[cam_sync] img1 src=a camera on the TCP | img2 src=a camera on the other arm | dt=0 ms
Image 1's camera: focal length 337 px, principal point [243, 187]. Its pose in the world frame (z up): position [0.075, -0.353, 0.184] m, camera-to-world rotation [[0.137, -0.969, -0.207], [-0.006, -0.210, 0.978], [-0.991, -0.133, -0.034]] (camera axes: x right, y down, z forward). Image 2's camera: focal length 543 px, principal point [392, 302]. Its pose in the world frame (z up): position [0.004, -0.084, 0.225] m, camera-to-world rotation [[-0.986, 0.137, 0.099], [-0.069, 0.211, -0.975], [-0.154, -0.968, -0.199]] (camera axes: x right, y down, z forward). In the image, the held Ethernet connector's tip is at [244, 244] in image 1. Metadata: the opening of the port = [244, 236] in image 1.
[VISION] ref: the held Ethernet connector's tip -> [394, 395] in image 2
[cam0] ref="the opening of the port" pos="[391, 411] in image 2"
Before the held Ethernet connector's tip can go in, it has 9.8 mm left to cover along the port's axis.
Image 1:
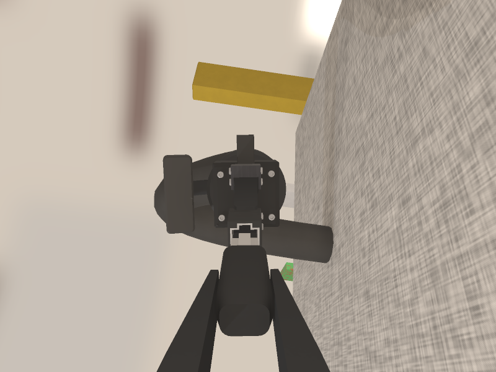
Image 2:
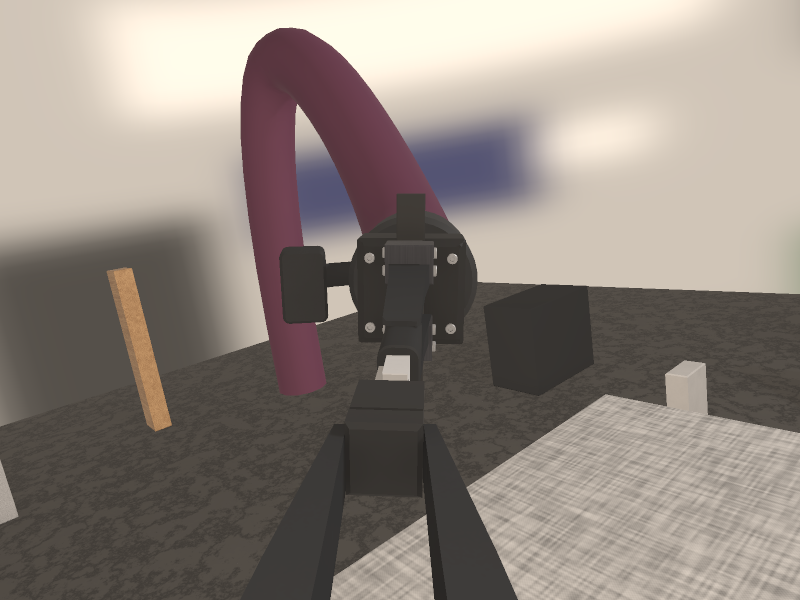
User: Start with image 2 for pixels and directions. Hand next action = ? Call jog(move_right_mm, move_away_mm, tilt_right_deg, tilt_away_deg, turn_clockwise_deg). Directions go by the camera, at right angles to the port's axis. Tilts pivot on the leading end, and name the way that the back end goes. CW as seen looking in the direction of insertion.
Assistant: jog(-0.1, 0.0, 0, 0, 0)
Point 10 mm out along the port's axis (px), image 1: [244, 244]
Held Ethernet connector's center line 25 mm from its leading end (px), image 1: [244, 270]
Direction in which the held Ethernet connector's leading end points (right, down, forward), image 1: [0.01, -0.21, 0.98]
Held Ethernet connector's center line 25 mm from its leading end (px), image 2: [400, 362]
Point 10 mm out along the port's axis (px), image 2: [394, 394]
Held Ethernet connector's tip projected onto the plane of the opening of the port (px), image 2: [392, 411]
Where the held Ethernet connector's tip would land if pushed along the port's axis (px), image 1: [244, 236]
